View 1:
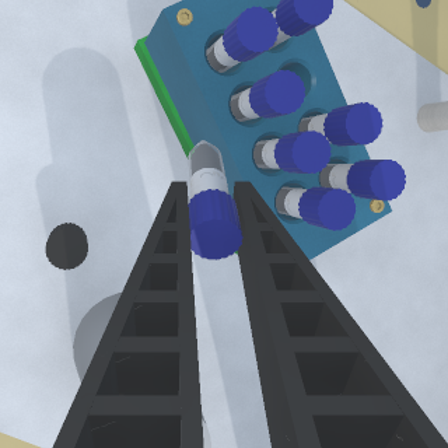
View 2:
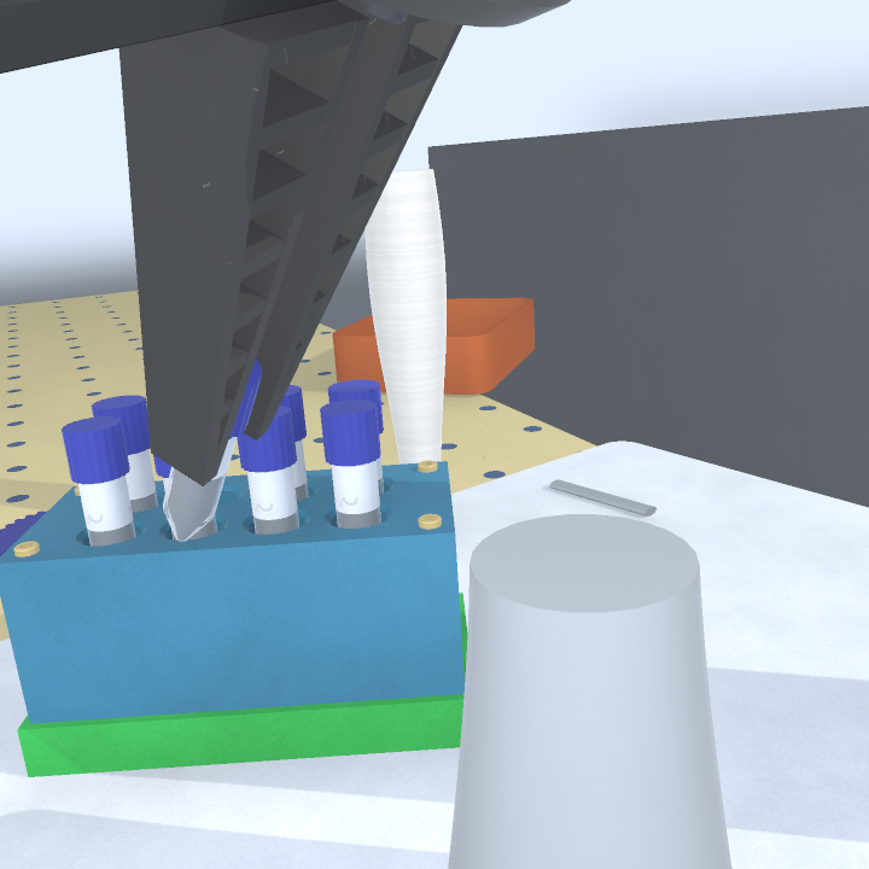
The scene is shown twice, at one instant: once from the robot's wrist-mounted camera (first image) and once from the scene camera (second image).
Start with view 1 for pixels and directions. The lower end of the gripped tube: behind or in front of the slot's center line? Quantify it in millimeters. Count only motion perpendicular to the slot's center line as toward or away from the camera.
in front, 42.2 mm
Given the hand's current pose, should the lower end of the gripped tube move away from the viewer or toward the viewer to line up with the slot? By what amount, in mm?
away, 42.2 mm
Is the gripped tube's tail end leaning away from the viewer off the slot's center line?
no
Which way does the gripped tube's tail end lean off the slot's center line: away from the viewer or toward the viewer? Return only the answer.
toward
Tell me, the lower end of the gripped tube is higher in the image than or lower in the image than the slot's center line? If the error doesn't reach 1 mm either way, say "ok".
lower
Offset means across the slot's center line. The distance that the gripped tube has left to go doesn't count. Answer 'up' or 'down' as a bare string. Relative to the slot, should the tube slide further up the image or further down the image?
up
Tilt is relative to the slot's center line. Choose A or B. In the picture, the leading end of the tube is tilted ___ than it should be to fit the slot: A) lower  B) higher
B
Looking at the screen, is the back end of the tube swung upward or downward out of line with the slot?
downward
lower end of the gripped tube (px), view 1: (203, 143)
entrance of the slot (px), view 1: (296, 80)
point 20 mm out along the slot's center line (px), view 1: (327, 69)
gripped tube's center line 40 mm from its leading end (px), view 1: (212, 219)
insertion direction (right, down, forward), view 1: [-0.21, -0.05, 0.98]
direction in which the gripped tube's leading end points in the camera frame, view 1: [0.00, -0.57, 0.82]
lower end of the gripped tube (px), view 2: (181, 537)
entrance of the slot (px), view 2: (212, 496)
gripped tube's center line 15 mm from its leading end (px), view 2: (194, 489)
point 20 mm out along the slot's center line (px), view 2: (201, 422)
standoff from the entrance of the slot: 7.4 mm
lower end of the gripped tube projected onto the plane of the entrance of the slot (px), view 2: (187, 569)
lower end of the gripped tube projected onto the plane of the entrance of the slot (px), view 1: (197, 144)
